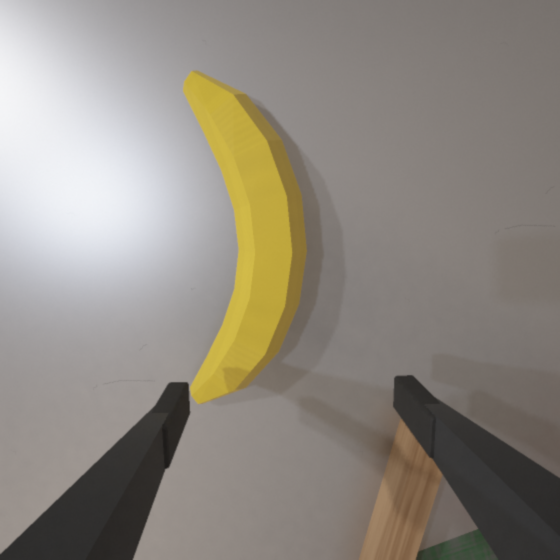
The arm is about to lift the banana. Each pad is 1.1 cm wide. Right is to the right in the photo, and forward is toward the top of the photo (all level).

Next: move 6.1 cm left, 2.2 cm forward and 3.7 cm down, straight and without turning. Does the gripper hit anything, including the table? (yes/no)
yes

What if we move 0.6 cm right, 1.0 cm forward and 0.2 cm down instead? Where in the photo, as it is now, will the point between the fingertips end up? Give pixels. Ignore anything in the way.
[307, 370]

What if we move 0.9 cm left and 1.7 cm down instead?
[269, 377]

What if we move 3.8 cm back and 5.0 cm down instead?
[285, 418]
